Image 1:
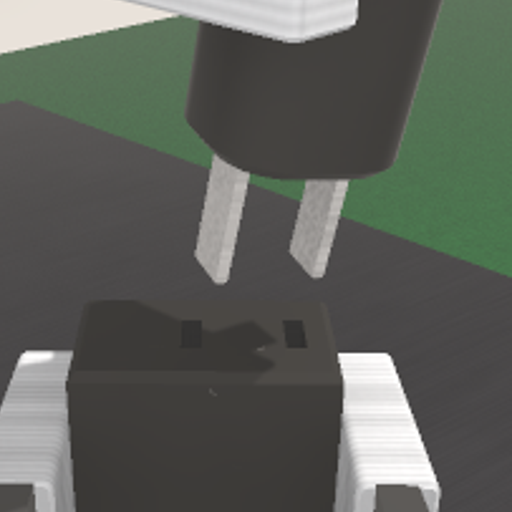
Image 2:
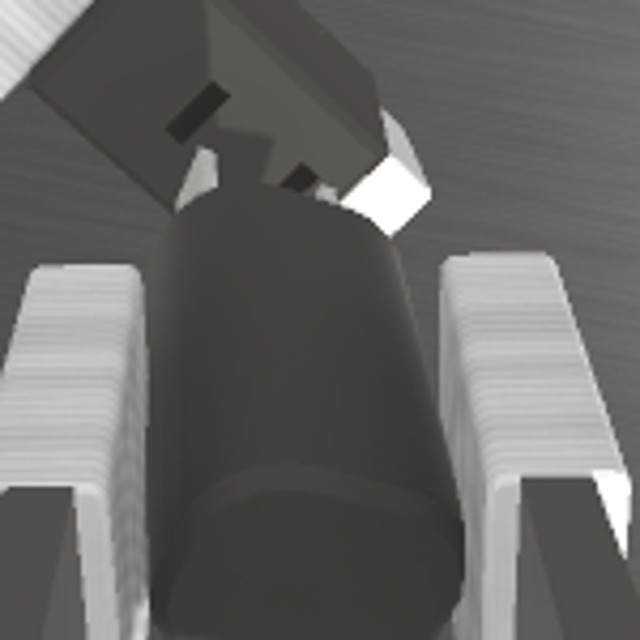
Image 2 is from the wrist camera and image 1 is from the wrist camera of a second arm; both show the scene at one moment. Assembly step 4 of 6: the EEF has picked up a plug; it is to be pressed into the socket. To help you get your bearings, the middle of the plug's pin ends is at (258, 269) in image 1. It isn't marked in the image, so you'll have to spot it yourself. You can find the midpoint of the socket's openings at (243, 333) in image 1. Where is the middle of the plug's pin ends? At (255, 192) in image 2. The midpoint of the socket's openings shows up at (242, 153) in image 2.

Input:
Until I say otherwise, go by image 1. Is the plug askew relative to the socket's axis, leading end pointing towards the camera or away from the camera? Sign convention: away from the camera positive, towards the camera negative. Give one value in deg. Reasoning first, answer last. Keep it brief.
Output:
If it were straight, the plug would be seen about 66° from end-on
It's seen about 62° from end-on
Its rear end leans 66 - 62 = 4° towards the camera, so its leading end points away from the camera
Final answer: 4

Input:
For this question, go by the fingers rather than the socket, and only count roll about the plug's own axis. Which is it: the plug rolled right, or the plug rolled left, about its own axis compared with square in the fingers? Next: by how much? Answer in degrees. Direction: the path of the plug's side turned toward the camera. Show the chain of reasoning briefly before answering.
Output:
Across its leading end, its midline runs from (204, 272) to (310, 266)
Square in the fingers, that would run from (218, 284) to (295, 255)
So it's rolled about 24° left
Final answer: Left, 24 degrees

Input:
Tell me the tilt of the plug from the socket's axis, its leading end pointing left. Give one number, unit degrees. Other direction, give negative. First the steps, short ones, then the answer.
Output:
Leading end at (258, 269)
20 mm back along its center line: (295, 108)
If it were straight, that would be at (263, 102)
The difference has a component of 31.2 px right
At about 9.2 px/mm, that's 31.2 / 9.2 = 3.4 mm
Its rear end leans asin(3.4 / 20) = 10° that way, so its leading end points left
Final answer: 10

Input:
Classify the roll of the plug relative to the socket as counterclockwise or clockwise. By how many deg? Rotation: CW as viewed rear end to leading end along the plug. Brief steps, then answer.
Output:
Across its leading end, its midline runs from (204, 272) to (310, 266)
Matched to the socket, that would run from (199, 260) to (316, 278)
So it's rolled about 23° counterclockwise
Final answer: Counterclockwise, 23 degrees

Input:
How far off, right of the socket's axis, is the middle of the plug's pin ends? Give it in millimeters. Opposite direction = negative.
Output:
1.6

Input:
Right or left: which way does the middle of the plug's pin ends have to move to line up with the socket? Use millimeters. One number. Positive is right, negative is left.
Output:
-1.6

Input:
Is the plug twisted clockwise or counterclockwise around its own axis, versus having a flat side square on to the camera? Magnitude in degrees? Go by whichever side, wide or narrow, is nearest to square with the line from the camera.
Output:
Counterclockwise, 31 degrees
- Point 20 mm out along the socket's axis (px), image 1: (247, 178)
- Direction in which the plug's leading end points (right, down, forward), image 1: [-0.16, 0.81, 0.56]
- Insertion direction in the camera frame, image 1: [0.00, 0.86, 0.50]
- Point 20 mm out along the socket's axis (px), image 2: (241, 227)
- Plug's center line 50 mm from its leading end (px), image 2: (304, 533)
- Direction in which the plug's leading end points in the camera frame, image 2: [-0.05, -0.56, 0.83]
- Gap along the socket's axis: 8.6 mm
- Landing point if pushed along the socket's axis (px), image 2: (255, 162)
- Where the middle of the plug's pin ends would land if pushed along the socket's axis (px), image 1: (256, 332)

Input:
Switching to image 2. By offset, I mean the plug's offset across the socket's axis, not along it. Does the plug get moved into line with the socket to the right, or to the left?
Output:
left

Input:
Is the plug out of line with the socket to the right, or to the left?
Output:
right
